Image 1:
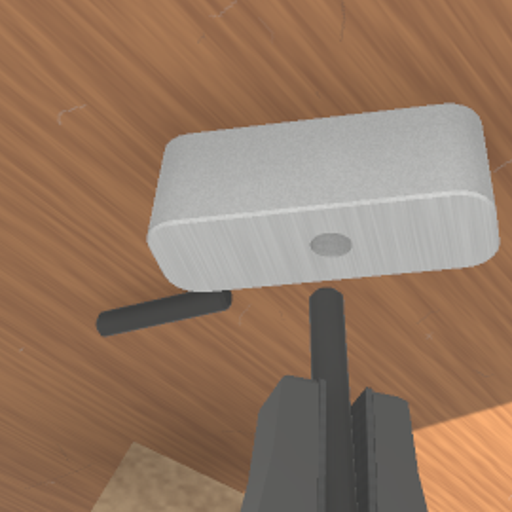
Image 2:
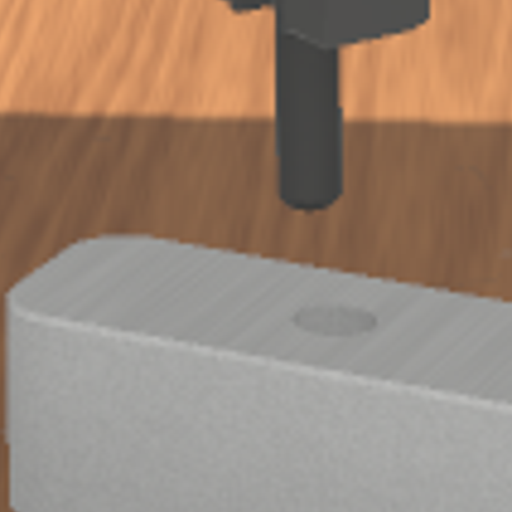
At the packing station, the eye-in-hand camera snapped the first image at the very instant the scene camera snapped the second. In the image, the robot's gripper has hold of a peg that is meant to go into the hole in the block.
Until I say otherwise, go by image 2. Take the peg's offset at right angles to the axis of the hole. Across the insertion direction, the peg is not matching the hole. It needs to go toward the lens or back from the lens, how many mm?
Back from the lens, 4.3 mm.

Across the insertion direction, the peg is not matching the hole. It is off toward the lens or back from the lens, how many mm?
Toward the lens, 4.3 mm.

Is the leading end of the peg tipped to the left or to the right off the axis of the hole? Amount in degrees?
Right, 2°

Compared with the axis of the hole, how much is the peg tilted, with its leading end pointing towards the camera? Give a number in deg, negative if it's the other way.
3

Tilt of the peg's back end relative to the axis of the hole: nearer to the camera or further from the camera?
Further

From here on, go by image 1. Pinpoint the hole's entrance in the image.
[331, 245]

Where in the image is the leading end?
[325, 293]

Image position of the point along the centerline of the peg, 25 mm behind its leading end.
[335, 492]

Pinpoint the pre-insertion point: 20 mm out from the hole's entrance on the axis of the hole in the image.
[329, 375]

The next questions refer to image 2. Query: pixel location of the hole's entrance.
[335, 320]

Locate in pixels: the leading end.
[310, 204]

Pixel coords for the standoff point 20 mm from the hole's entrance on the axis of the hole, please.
[341, 65]

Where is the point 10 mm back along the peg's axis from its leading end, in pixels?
[308, 71]

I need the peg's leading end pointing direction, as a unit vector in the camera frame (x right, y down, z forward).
[0.01, 0.91, 0.42]

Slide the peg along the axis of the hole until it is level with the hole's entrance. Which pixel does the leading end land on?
[307, 340]

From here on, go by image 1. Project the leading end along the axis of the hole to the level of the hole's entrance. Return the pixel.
[326, 226]

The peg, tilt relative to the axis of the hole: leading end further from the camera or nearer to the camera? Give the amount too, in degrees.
Nearer, 2°

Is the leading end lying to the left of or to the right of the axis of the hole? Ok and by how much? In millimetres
Left, 0.7 mm
